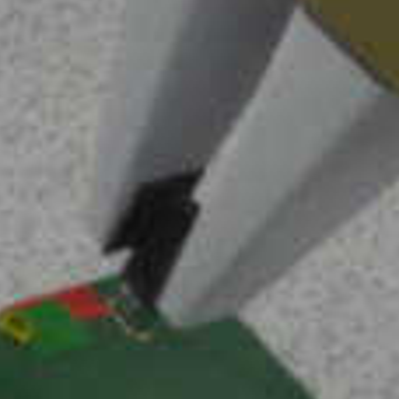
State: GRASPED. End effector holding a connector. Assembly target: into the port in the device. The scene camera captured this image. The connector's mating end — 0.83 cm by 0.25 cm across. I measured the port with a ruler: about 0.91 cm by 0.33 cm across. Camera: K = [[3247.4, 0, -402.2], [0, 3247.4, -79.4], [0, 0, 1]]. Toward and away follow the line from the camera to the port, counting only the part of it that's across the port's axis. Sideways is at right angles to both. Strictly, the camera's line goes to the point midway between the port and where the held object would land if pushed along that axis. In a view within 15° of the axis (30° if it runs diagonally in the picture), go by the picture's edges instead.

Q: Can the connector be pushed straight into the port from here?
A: Yes. It's lined up and straight, so slide it straight in.

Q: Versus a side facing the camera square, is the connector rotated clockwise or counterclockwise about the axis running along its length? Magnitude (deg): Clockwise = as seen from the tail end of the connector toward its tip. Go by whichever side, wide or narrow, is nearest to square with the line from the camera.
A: Hard to tell from this view: somewhere between 42° clockwise and 12° clockwise. I'd look again from closer, or from another side.
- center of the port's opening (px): [127, 319]
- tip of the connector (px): [128, 317]
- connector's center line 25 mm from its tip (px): [190, 223]
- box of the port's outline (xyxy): [109, 301, 146, 337]
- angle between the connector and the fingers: 4°
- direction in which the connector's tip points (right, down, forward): [-0.34, 0.73, 0.60]
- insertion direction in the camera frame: [-0.32, 0.76, 0.57]
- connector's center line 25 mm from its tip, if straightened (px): [187, 219]
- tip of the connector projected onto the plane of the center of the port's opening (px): [127, 318]
